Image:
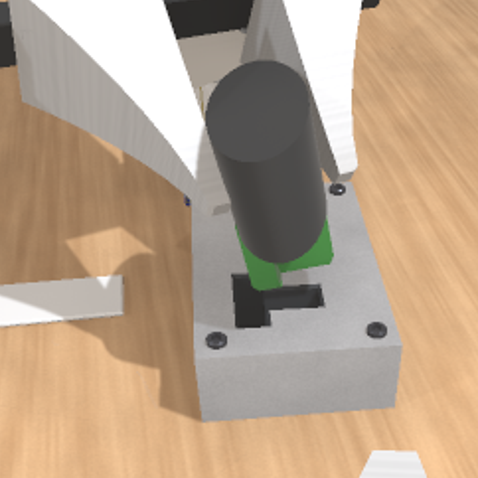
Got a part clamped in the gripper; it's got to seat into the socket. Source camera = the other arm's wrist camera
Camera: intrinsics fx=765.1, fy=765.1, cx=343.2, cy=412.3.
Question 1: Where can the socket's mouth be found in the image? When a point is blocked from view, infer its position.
(278, 297)
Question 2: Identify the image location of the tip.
(293, 262)
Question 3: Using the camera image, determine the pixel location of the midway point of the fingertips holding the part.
(285, 192)
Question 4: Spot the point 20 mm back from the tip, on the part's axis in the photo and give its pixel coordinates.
(277, 194)
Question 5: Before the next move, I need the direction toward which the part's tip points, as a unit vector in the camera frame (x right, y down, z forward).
[0.14, 0.67, 0.72]
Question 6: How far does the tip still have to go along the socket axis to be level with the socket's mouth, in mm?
8.2 mm
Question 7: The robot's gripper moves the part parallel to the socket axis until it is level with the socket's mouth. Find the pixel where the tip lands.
(293, 288)
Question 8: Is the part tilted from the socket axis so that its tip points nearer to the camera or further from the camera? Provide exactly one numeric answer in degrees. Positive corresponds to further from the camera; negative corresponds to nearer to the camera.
1.0
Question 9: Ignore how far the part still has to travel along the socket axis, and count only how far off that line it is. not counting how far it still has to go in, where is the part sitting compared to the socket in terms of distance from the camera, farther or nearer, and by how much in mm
farther, 3.9 mm
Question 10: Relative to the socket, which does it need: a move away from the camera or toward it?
toward
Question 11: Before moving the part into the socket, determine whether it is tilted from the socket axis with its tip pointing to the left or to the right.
Right
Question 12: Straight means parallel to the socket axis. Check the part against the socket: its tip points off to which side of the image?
Right
